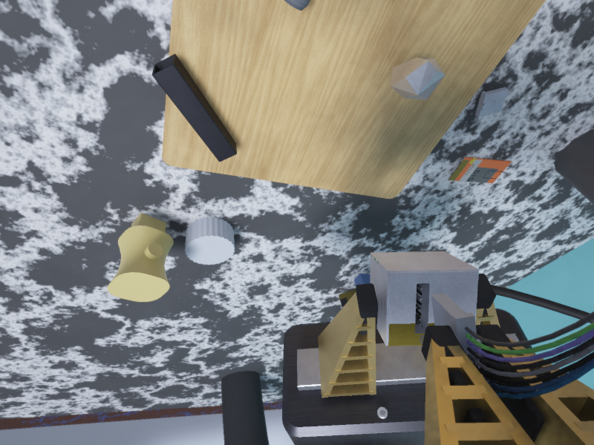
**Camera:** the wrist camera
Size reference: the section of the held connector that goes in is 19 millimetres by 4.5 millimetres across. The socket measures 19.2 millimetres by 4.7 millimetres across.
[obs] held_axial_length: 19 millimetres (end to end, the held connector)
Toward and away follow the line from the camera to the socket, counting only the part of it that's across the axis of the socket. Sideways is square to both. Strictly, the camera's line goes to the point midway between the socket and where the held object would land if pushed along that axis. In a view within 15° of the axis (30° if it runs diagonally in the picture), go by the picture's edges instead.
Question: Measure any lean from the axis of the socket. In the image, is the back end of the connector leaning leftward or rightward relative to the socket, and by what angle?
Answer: Leftward, 2°
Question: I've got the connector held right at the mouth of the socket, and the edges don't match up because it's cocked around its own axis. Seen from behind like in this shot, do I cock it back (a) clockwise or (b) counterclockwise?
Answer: a
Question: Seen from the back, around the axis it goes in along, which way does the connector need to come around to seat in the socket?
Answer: Clockwise
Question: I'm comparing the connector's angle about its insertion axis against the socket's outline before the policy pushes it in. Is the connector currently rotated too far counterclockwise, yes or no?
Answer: Yes.
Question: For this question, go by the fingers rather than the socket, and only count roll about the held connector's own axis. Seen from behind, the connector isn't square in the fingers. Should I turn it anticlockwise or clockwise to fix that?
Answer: clockwise
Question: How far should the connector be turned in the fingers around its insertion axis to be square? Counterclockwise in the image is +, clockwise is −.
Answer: -9°
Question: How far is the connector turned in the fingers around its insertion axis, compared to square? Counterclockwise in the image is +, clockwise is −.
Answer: 9°
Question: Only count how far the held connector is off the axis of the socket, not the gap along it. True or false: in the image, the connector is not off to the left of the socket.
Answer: True
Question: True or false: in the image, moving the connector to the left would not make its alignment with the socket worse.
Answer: True
